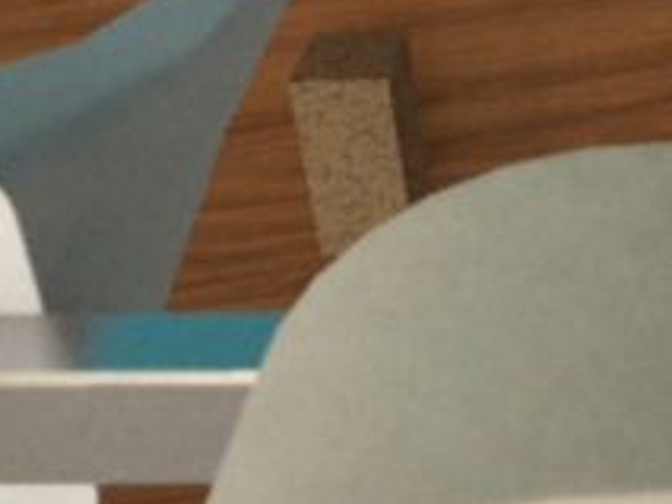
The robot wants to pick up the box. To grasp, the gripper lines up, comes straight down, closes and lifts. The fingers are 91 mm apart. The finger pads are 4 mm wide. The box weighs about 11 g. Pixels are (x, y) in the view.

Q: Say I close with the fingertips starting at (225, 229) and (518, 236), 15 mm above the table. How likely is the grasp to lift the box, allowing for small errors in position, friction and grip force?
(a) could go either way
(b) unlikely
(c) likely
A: a
